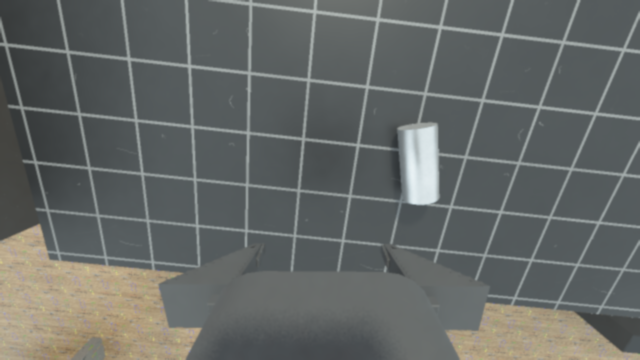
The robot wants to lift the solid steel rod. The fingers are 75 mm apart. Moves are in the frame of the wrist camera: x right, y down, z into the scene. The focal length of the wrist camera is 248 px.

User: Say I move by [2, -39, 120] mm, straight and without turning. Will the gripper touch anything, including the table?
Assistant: Yes

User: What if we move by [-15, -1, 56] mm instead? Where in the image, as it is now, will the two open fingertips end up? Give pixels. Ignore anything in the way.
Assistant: [262, 229] and [347, 229]

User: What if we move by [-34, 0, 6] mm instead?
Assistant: [216, 244] and [327, 245]
